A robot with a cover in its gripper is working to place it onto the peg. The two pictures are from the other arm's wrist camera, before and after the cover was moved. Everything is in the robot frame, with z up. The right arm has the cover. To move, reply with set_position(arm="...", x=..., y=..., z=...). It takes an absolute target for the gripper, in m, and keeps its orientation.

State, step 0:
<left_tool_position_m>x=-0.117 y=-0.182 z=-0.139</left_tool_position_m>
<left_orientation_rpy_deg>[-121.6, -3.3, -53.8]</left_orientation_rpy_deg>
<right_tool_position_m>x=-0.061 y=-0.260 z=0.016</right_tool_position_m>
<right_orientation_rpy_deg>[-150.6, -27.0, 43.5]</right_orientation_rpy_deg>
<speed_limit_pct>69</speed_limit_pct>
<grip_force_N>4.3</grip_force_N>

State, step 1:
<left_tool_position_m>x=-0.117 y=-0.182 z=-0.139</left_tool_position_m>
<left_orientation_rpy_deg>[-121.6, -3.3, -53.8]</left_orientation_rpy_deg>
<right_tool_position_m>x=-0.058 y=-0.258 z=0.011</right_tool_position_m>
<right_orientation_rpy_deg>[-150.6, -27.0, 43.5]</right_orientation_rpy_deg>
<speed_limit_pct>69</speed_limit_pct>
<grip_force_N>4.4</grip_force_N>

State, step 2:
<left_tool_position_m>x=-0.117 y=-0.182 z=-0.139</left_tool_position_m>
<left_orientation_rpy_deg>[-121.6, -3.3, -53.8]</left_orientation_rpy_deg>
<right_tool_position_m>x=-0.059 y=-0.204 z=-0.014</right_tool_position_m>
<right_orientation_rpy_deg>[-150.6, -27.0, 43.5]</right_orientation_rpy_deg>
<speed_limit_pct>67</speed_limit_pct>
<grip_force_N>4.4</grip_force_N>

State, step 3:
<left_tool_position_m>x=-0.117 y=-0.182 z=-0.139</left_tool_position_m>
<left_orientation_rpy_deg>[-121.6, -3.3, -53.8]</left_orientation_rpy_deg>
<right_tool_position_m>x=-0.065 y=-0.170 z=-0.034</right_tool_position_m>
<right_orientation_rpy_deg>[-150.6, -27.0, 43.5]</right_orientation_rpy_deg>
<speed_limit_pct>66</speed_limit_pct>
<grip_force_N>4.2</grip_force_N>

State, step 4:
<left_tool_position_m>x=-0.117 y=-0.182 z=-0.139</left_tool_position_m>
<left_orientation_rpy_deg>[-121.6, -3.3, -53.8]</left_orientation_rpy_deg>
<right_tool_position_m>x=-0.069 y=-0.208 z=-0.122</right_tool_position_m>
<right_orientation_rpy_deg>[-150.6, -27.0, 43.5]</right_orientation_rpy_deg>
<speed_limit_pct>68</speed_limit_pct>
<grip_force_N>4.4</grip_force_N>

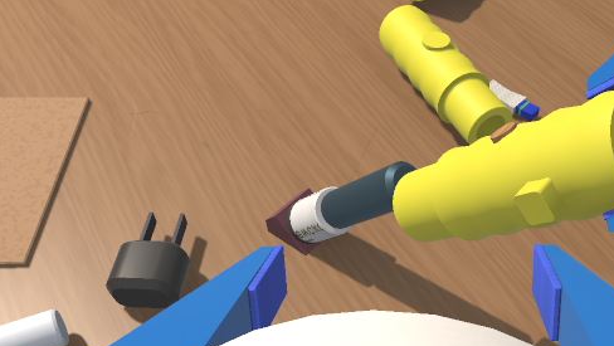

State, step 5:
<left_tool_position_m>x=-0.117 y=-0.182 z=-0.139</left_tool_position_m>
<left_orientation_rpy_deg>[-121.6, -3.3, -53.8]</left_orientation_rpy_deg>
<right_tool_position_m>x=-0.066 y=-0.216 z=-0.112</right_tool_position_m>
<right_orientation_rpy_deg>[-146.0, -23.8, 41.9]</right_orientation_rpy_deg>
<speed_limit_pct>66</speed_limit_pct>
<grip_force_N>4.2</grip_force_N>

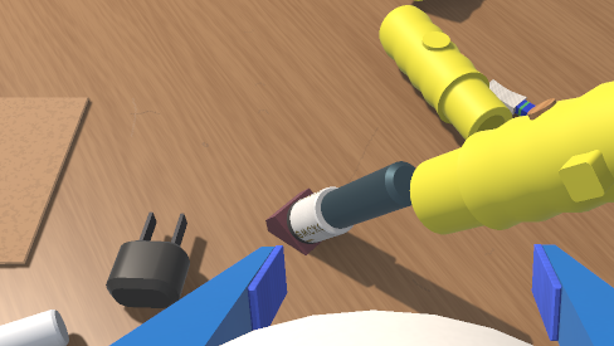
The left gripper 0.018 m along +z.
set_position(arm="left", x=-0.117, y=-0.182, z=-0.121)
